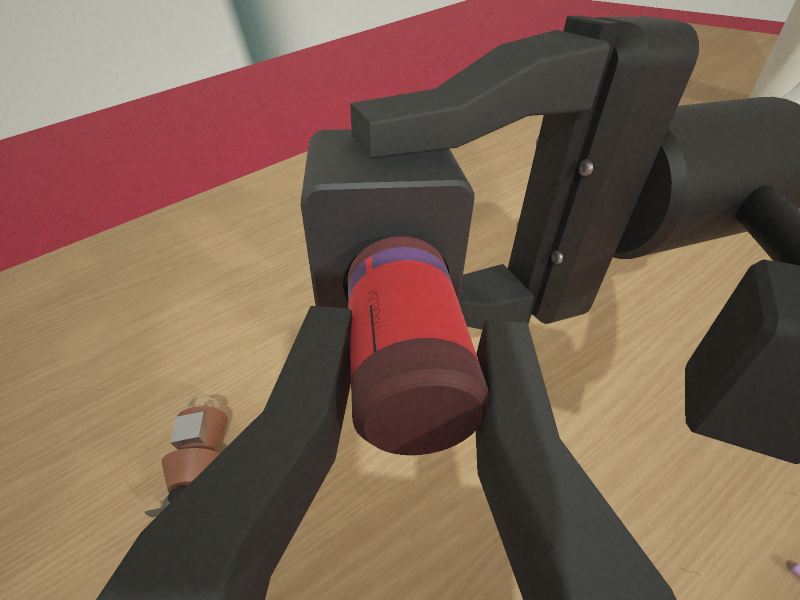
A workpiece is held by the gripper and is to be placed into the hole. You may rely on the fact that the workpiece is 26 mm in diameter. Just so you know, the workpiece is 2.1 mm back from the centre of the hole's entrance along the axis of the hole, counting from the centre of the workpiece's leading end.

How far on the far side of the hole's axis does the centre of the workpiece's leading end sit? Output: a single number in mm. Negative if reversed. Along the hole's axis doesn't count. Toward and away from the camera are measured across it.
-5
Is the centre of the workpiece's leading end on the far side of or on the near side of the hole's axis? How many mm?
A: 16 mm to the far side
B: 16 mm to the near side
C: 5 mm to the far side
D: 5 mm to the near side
D
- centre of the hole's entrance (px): (397,284)
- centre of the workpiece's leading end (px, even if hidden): (396,274)
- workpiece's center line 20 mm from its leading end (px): (406,326)
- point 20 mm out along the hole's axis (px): (406,335)
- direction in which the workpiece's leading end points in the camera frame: [-0.11, -0.64, 0.76]
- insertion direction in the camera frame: [-0.12, -0.64, 0.76]
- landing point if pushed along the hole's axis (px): (396,269)
